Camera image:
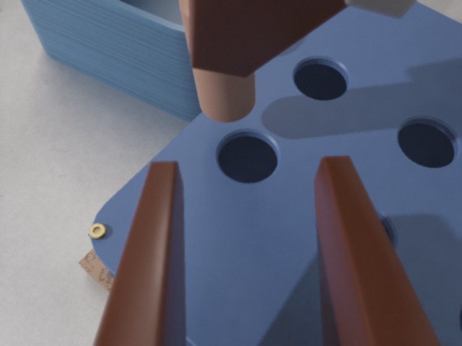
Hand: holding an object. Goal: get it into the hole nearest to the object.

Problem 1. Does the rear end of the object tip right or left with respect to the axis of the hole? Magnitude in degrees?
5° left
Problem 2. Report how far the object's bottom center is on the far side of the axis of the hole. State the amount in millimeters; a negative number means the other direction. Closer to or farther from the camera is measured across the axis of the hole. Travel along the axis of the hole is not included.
11.2
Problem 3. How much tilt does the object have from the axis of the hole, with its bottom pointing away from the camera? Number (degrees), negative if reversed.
1
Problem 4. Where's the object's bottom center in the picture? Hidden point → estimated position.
(227, 103)
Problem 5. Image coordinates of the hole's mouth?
(248, 155)
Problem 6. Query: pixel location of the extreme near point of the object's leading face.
(226, 121)
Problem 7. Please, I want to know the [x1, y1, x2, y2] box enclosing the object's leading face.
[206, 86, 249, 121]
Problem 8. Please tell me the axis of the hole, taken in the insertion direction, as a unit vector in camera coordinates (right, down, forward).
[-0.02, 0.49, 0.87]
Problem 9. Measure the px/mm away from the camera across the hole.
2.7
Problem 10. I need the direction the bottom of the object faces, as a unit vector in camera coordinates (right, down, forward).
[0.06, 0.48, 0.88]
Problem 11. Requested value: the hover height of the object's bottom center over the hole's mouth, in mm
11.4
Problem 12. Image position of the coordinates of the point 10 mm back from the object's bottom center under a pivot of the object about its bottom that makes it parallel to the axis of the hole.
(228, 82)
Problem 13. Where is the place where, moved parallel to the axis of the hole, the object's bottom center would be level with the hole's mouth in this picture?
(227, 125)
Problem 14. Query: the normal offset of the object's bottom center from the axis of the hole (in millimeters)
13.3
